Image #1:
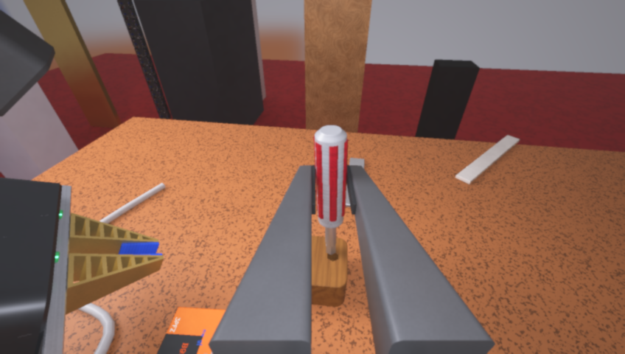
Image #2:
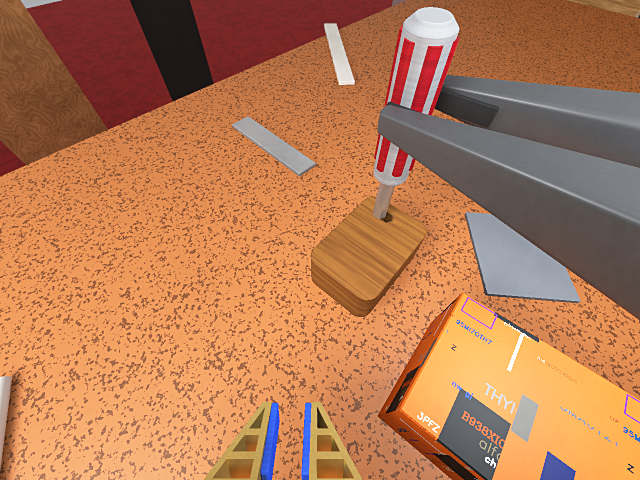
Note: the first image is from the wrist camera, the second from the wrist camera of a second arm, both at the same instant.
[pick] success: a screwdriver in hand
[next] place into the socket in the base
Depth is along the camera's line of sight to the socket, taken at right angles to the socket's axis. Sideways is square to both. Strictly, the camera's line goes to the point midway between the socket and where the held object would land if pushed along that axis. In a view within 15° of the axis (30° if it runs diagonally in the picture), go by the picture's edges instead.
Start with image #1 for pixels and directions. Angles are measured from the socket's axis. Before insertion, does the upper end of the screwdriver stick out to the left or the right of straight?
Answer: left
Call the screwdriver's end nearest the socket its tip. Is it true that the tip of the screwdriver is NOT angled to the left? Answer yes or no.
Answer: yes
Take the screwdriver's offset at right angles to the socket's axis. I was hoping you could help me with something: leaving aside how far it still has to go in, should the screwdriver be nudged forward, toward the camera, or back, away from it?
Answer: forward
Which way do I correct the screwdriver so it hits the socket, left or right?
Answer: right
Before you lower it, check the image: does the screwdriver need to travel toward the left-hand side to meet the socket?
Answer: No
